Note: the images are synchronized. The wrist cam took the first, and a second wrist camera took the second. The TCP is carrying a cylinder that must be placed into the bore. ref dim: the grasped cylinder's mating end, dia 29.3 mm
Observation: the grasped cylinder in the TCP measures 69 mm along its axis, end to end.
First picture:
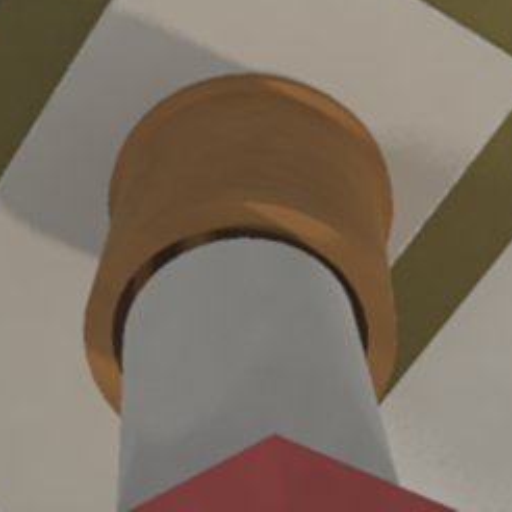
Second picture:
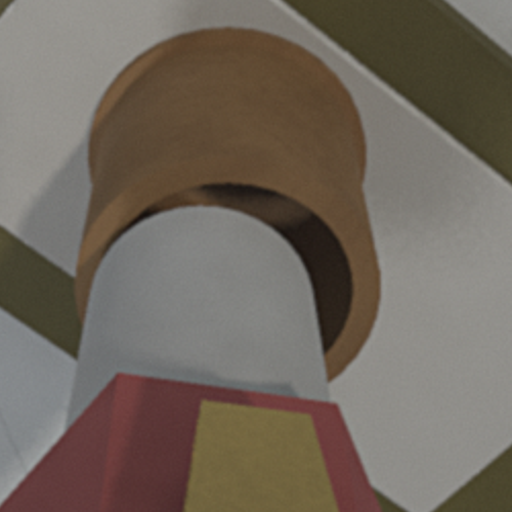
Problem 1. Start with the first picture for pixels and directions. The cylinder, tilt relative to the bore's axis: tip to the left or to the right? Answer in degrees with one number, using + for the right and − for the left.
-6.6

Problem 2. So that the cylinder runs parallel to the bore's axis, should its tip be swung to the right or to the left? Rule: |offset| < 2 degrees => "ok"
right

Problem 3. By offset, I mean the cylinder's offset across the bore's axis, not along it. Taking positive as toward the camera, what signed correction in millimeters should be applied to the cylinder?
-3.5 mm

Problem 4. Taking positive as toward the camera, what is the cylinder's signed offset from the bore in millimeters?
+3.5 mm
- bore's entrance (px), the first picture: (240, 340)
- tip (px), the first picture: (240, 340)
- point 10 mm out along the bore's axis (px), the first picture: (236, 389)
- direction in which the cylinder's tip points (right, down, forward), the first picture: [-0.11, -0.34, 0.94]
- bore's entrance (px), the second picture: (227, 291)
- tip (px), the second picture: (201, 309)
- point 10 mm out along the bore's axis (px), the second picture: (227, 341)
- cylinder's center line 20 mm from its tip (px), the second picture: (200, 404)
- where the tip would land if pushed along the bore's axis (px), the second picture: (202, 286)
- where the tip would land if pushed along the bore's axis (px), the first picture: (242, 317)
